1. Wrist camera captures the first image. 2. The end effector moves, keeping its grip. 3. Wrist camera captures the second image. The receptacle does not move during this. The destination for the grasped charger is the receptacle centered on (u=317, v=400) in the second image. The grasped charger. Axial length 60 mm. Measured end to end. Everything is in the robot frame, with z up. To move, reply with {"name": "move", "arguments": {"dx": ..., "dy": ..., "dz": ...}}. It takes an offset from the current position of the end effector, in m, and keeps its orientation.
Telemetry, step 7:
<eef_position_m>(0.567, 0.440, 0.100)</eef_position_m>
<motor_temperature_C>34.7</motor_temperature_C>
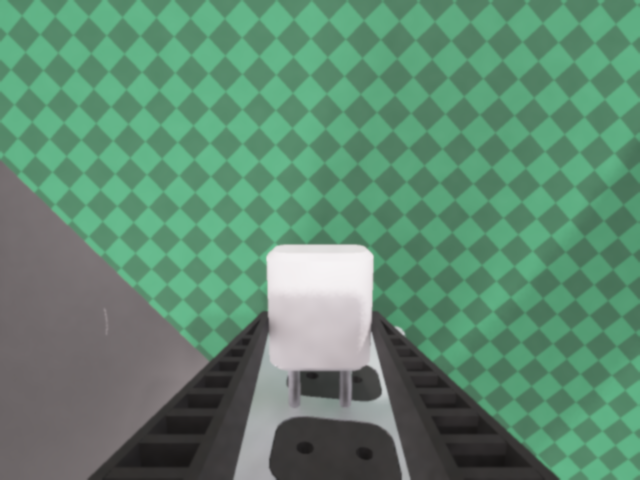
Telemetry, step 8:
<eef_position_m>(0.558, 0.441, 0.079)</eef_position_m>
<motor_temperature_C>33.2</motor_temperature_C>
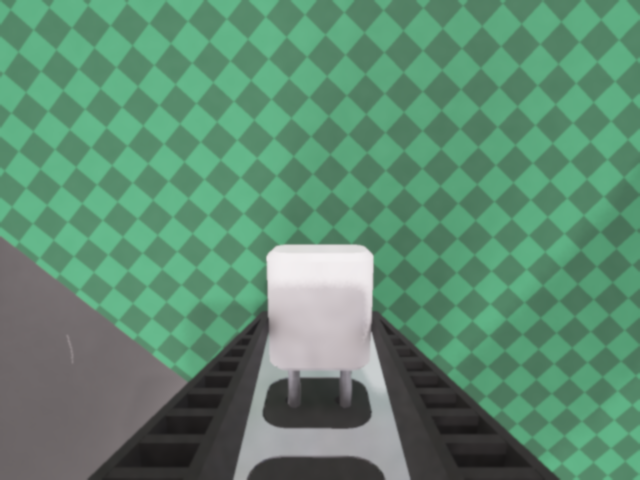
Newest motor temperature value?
33.2 C
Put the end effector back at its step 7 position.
{"name": "move", "arguments": {"dx": 0.009, "dy": -0.001, "dz": 0.021}}
